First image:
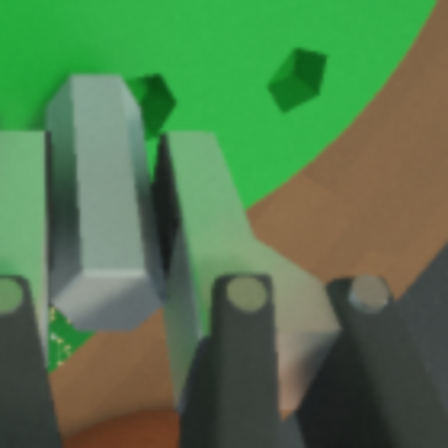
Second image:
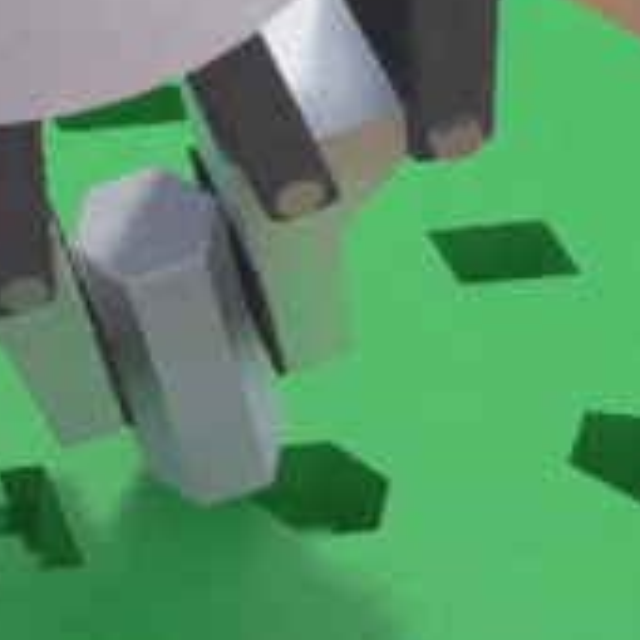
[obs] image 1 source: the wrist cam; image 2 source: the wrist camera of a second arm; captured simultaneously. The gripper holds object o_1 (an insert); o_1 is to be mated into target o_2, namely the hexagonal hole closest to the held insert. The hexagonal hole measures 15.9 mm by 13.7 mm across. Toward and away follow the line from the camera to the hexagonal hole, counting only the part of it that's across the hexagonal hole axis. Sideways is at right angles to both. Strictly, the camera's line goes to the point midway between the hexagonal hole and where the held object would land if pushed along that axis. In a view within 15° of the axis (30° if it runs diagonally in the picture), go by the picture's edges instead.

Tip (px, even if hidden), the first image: (92, 105)
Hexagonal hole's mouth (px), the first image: (138, 110)
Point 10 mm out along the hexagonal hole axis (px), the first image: (164, 140)
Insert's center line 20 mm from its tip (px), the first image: (100, 192)
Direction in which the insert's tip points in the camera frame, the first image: [0.00, -0.75, 0.66]
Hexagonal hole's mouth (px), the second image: (317, 488)
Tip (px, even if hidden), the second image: (215, 449)
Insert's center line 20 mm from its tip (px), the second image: (181, 341)
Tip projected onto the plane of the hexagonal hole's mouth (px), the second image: (213, 467)
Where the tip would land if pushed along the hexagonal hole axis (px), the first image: (87, 97)

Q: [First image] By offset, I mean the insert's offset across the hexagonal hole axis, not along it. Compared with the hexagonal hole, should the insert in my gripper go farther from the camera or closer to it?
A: It should go farther from the camera.

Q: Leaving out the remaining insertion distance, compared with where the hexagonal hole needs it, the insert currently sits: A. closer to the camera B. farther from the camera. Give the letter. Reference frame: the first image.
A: A

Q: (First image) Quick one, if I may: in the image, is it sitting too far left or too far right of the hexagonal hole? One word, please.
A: left

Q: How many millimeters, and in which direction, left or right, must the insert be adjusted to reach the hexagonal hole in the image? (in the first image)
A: 5 mm, right

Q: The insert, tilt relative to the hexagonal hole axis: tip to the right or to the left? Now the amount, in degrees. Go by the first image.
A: 21° right

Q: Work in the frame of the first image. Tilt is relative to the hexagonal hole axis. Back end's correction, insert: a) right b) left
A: a
